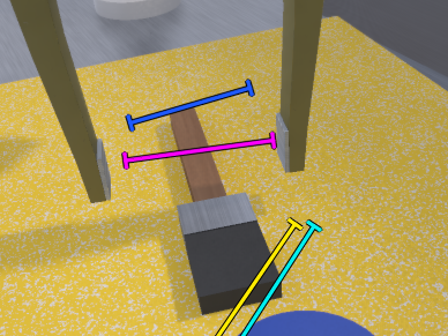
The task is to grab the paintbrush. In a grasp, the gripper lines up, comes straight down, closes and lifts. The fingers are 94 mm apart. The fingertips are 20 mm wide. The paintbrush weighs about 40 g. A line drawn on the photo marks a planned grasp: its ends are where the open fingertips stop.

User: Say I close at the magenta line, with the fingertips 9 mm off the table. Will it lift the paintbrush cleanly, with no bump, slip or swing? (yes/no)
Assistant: yes
